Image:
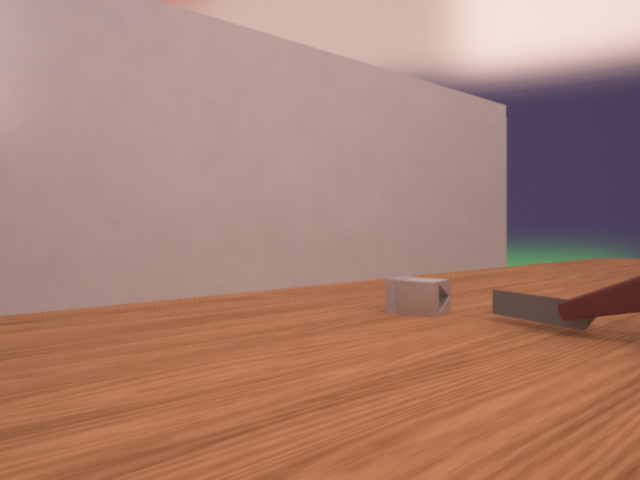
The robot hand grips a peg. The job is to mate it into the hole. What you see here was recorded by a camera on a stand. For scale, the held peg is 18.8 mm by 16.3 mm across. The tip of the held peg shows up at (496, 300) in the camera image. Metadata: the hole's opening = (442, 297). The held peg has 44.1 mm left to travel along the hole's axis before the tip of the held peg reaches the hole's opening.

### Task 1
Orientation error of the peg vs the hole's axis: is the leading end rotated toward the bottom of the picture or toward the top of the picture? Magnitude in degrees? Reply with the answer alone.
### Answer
up, 4°

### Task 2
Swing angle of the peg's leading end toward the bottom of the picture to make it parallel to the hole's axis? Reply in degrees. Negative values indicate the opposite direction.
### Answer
4

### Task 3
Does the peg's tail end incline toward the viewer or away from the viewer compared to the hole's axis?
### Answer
toward

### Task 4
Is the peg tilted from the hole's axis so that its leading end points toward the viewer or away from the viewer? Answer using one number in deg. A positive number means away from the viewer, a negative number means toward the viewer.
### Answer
22

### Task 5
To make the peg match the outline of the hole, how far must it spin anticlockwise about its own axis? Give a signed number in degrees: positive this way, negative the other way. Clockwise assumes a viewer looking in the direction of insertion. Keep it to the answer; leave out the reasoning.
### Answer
1

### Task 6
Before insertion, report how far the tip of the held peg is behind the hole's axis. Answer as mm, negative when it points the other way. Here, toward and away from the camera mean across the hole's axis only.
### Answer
0.9

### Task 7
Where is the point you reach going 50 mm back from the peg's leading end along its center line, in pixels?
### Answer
(553, 310)

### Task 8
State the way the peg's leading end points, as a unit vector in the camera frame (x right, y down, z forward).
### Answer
[-0.50, -0.02, 0.87]

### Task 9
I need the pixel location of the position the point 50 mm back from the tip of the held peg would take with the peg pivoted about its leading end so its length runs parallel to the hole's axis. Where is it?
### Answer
(565, 306)

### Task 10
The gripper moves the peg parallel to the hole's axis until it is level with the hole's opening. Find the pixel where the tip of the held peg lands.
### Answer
(443, 296)
